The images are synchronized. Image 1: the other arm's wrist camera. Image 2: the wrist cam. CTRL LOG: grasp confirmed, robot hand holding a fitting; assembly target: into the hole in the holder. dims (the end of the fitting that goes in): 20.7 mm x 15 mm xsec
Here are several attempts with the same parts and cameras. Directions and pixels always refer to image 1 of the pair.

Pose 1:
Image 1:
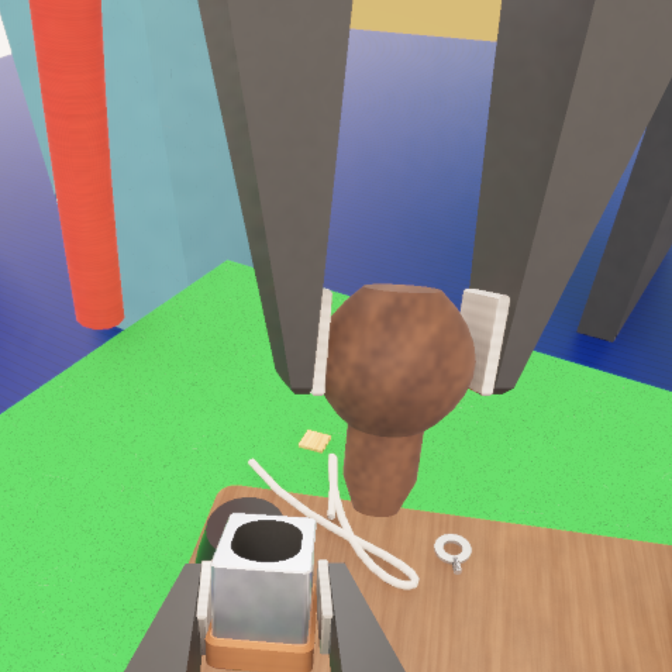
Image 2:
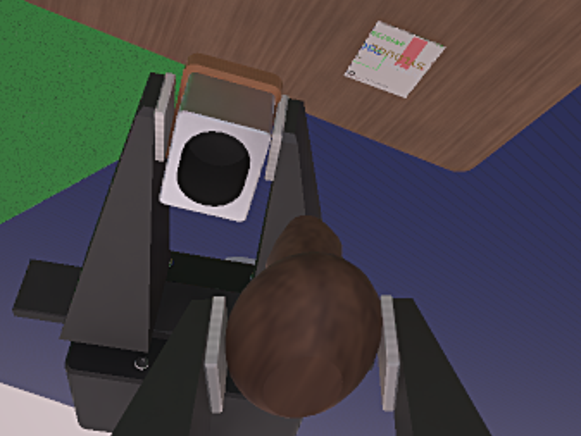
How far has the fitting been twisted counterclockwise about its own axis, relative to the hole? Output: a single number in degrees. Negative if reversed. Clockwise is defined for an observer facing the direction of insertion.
-5

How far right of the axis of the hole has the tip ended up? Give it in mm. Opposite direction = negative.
+23.3

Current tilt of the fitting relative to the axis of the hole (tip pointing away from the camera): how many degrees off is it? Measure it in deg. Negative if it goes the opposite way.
0

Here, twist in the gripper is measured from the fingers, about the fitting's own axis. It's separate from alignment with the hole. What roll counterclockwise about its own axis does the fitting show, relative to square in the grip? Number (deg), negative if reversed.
-22

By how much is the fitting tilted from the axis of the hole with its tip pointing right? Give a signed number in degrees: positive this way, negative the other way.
-1

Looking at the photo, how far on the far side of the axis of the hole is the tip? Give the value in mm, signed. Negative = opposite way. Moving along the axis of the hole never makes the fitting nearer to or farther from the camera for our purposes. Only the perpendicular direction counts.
-3.7

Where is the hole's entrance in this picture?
(267, 539)

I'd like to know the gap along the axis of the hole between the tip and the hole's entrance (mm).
12.0 mm

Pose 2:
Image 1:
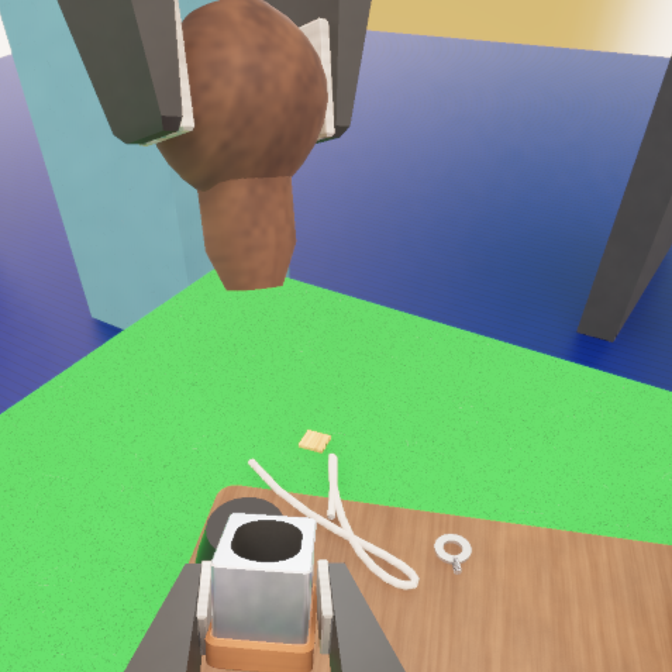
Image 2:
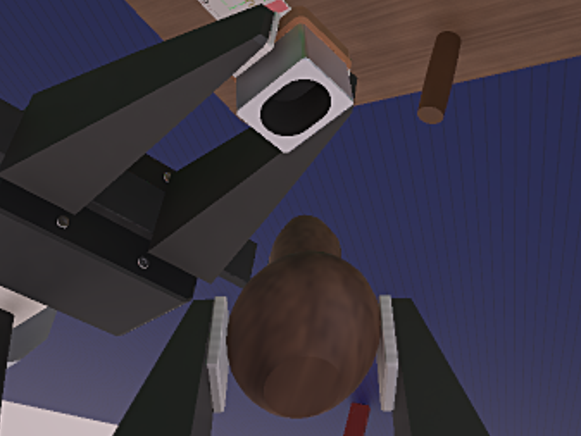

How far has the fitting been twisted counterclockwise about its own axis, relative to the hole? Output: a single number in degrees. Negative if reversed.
+34

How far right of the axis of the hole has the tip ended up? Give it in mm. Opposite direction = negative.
-3.8

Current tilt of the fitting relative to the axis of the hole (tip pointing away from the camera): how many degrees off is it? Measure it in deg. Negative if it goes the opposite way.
-2

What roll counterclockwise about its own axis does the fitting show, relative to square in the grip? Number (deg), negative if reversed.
-15

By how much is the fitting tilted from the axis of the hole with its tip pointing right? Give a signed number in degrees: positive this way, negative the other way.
+7

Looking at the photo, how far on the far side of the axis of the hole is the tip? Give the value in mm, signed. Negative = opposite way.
+2.0

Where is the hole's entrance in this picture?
(267, 539)

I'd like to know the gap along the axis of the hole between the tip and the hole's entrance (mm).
54.1 mm

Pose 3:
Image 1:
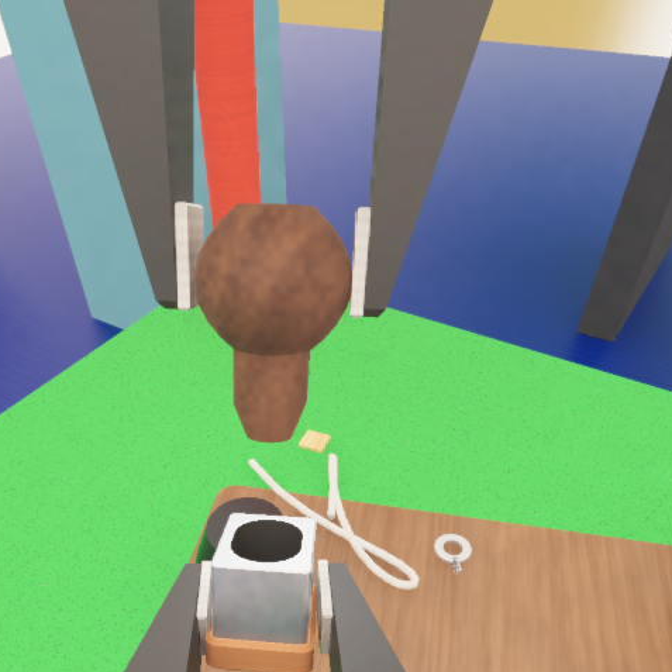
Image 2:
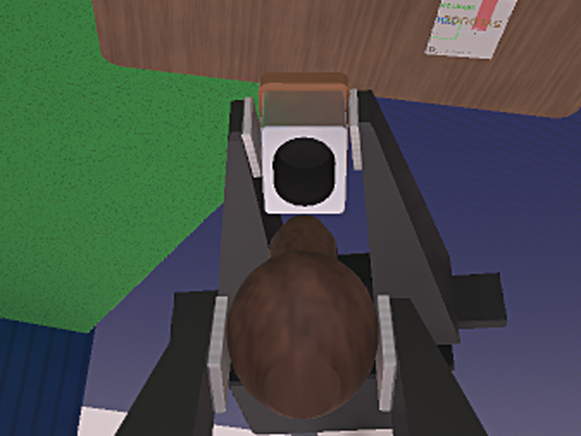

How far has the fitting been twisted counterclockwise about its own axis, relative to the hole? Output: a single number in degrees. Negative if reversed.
0

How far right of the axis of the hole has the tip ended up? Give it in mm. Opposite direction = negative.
0.0

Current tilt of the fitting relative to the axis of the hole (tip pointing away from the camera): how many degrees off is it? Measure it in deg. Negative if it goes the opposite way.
0

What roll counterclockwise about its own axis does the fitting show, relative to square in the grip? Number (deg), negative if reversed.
0

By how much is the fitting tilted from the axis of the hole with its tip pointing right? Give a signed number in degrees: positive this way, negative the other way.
0

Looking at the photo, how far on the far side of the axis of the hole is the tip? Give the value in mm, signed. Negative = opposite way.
0.0

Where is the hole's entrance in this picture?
(267, 539)

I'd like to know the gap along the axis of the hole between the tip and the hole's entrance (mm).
25.3 mm

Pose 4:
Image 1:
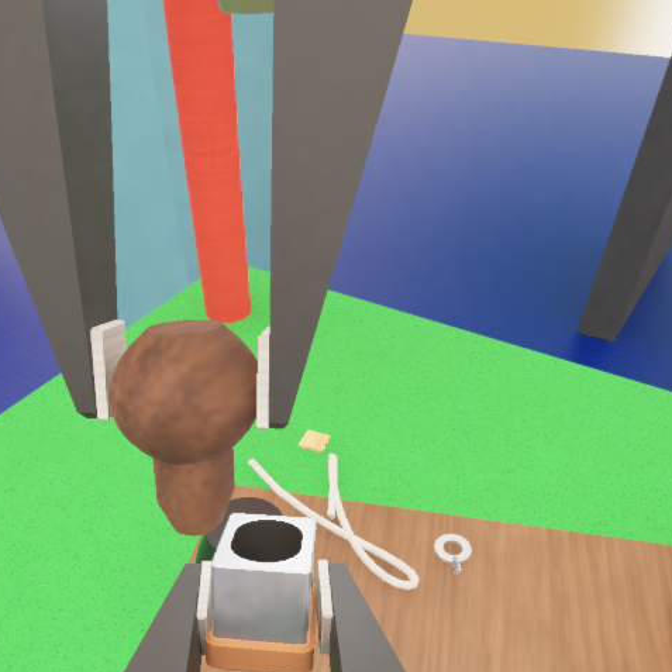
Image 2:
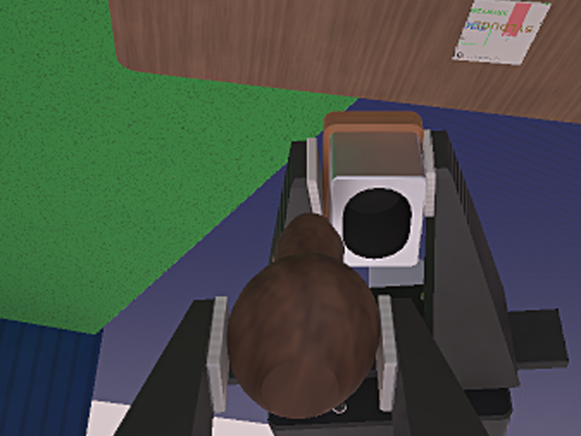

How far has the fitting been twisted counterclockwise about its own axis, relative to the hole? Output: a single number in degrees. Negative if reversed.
-12

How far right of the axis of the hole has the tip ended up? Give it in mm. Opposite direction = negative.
-15.6

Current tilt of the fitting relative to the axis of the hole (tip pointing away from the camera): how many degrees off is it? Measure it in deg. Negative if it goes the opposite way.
+1

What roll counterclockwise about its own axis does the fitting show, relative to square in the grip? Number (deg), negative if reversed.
-12

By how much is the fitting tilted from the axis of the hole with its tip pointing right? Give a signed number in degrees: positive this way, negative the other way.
+2

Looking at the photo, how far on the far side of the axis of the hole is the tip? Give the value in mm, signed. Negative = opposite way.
+2.4

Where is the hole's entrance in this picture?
(267, 539)

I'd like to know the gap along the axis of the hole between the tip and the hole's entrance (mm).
3.2 mm

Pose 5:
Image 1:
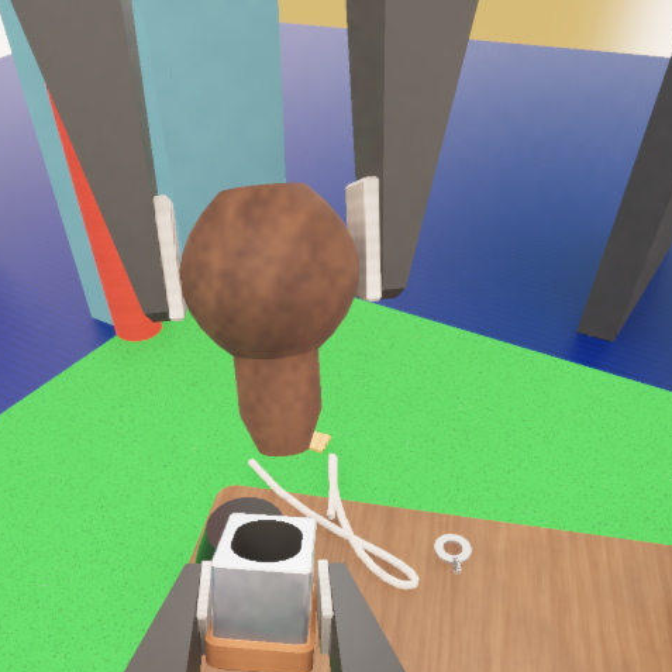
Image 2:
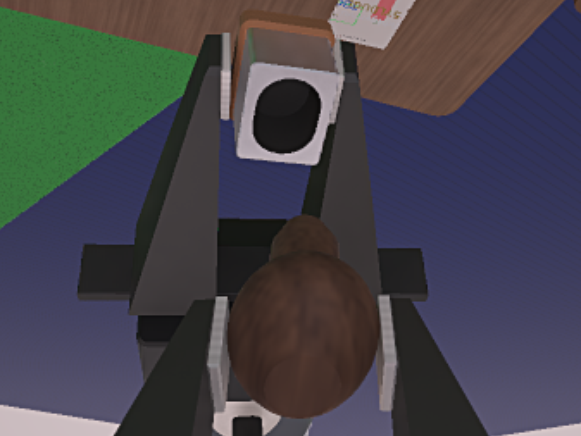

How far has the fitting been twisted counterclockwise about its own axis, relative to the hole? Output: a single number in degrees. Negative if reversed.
+4

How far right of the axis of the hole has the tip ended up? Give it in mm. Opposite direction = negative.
+2.9

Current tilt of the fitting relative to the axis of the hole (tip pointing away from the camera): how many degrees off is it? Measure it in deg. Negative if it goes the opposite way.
-1

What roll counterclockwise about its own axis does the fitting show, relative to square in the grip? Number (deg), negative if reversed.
-7

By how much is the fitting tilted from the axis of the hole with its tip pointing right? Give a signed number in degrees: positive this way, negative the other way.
+7

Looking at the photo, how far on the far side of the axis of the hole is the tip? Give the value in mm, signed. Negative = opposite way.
-14.6

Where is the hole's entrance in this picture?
(267, 539)

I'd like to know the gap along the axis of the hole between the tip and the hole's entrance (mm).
27.5 mm

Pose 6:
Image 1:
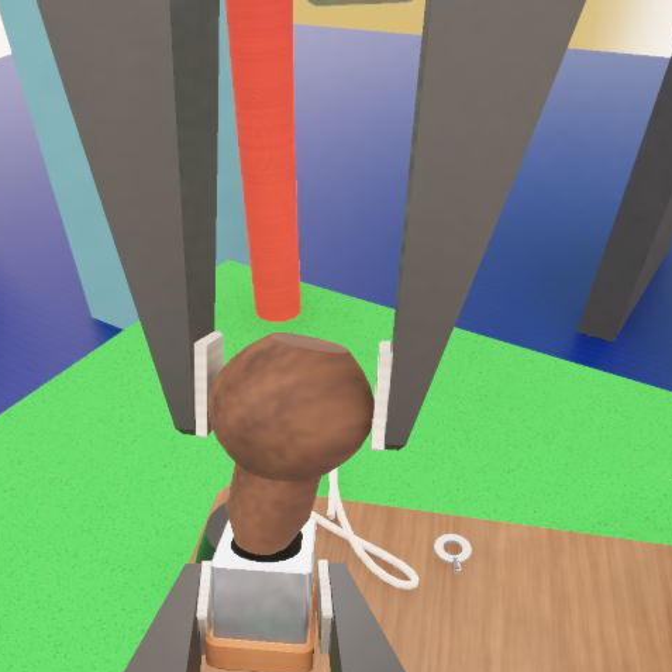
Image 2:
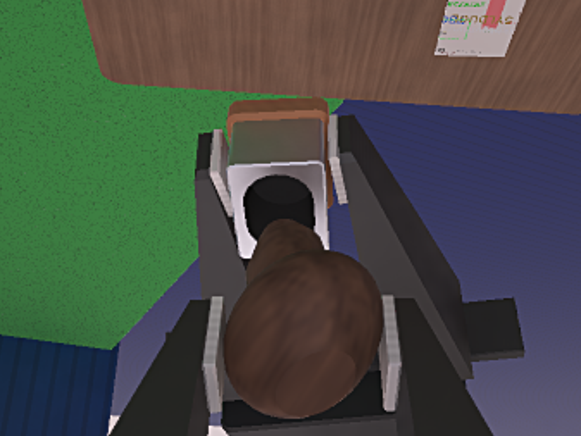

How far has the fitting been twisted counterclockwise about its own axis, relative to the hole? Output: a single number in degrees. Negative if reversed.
-31

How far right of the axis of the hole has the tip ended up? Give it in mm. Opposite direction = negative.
-1.2

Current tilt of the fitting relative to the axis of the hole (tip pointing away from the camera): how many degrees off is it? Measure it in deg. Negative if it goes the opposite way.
0

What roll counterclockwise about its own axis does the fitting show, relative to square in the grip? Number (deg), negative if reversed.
-27

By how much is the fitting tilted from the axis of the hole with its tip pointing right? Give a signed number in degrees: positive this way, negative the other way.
-11

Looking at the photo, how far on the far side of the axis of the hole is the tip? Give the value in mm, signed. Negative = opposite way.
-6.2

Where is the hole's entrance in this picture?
(267, 539)

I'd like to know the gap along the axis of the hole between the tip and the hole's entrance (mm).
2.6 mm
